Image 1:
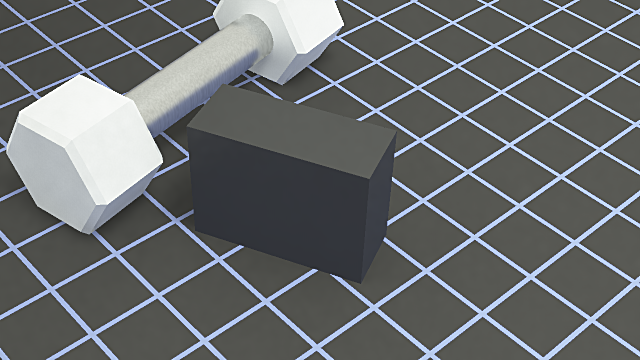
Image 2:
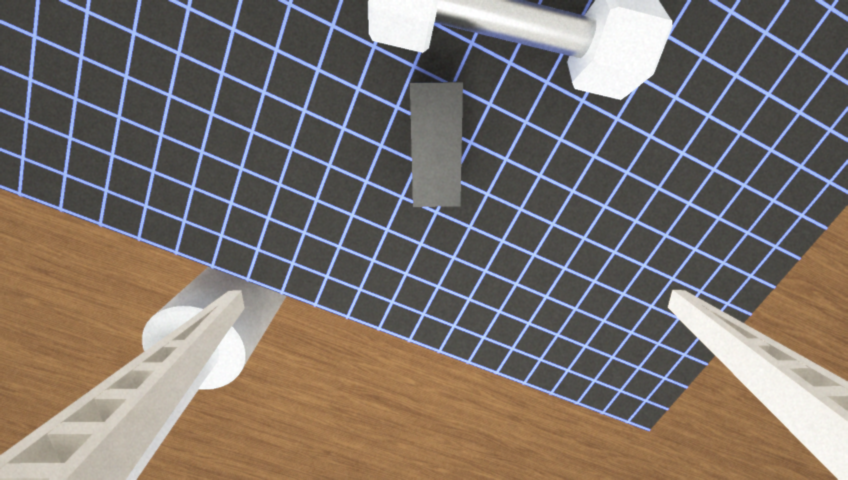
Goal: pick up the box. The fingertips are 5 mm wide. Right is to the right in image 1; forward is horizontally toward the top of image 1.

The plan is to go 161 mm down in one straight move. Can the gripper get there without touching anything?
Yes.
